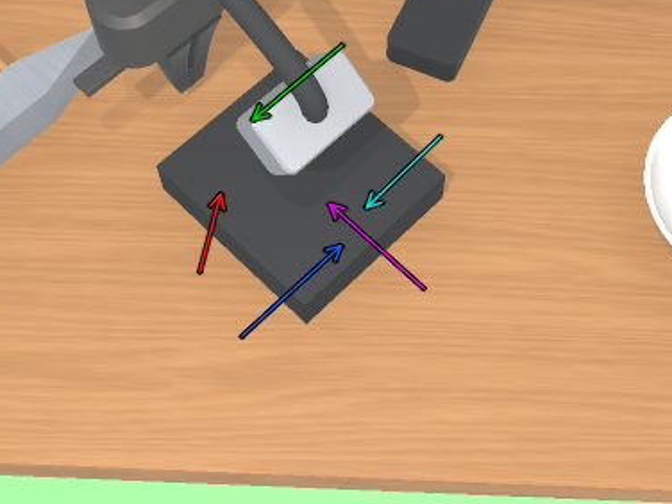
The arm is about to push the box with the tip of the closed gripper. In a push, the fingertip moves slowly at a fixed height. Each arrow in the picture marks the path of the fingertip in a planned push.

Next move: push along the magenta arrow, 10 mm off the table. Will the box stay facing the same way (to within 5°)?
Yes
